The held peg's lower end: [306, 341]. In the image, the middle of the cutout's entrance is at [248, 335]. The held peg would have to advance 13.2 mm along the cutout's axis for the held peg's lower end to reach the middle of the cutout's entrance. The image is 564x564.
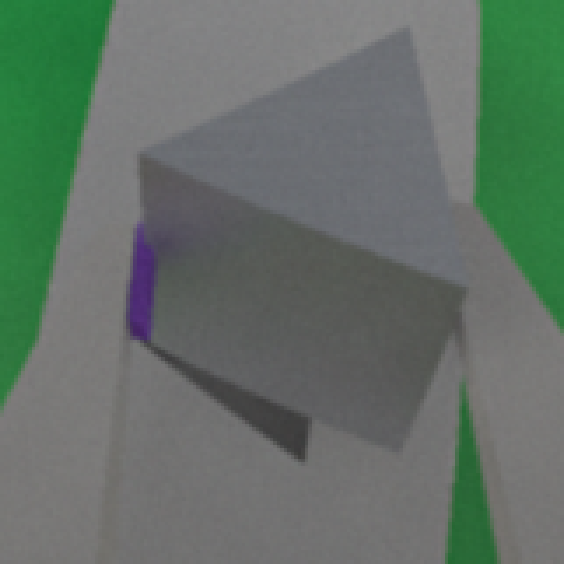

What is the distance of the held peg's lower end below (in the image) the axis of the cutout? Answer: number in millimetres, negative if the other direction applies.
3.2
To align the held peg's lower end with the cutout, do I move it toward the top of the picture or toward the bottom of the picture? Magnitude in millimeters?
Up, 3.2 mm
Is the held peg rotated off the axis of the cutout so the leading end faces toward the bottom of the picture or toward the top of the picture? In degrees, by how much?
Down, 18 degrees
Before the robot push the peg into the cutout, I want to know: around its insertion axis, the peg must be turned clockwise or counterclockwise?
Clockwise
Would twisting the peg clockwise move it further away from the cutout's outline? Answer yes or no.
No
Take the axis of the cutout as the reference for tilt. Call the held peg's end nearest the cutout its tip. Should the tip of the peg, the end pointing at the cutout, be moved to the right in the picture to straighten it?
Yes
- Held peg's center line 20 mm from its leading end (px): [319, 266]
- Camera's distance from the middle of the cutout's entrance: 16.0 cm
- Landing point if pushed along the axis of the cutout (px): [301, 356]
